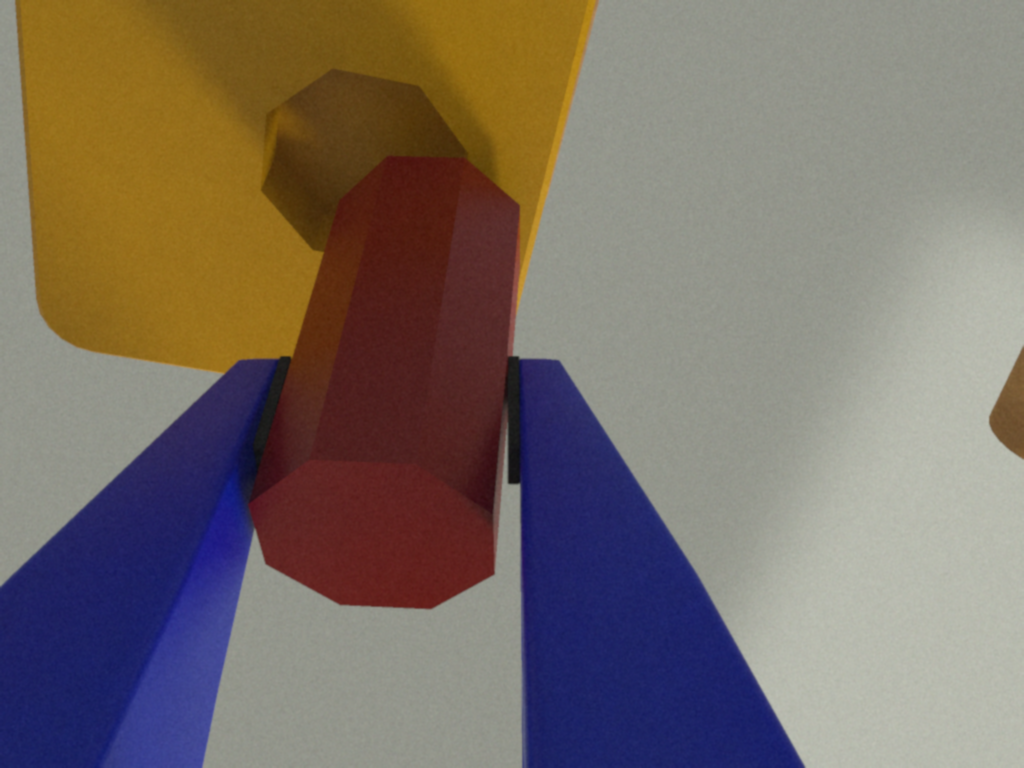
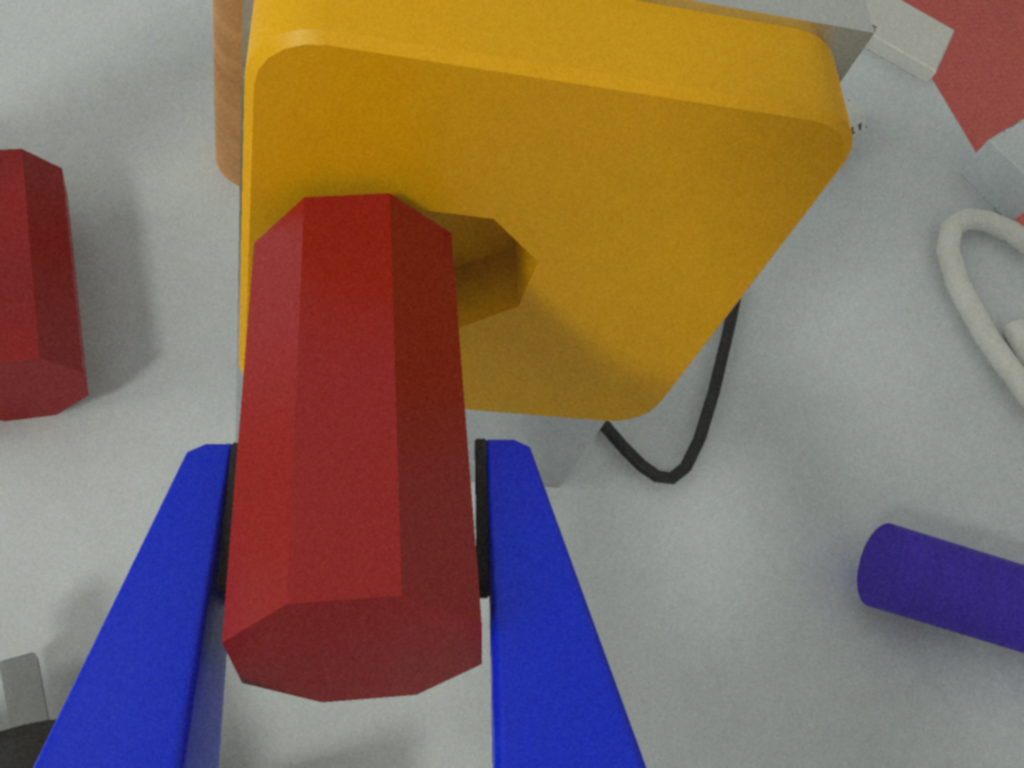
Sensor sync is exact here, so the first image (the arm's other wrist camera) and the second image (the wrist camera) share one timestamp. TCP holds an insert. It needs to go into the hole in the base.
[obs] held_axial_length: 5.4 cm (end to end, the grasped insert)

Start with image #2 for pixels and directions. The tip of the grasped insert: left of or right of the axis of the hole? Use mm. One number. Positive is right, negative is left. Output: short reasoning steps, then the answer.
Tip at [357, 266], hole at [431, 274]
Gap along the axis ≈ 3.9 mm
Pushed straight in, it lands at [358, 242]
Its miss has a component of 74.2 px left
Scale that way ≈ 7.27 px/mm
Offset = 74.2 / 7.27 = 10.2 mm
Answer: -10.2

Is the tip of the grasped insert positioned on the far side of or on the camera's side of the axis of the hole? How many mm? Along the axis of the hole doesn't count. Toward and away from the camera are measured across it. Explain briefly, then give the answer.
Image #2: tip at [357, 266], hole at [431, 274]
Image #1: tip at [431, 233], hole at [363, 172]
Let g be the gap along the axis, d the offset away from image #2's camera, and s the offset to the right in image #2
s ≈ -10.2 mm
In image #2 it looks -0.9 mm out along the axis: 0.82 g + 0.57 d + 0.02 s = -0.9
In image #1 it looks 5.5 mm out along the axis: 0.44 g - 0.87 d + 0.21 s = 5.5
Solving: g = 3.9 mm, d = -6.8 mm
Answer: camera's side, 6.8 mm

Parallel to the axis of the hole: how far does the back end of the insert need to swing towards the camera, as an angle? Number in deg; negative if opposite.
-8

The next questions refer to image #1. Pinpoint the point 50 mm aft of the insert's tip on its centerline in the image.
[380, 508]

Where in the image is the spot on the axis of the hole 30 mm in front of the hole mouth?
[334, 281]

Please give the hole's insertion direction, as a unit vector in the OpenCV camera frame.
[0.00, -0.60, 0.80]

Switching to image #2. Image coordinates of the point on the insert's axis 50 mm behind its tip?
[358, 614]

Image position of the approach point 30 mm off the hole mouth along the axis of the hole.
[430, 467]

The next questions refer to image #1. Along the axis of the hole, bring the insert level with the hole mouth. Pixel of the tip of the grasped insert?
[433, 220]
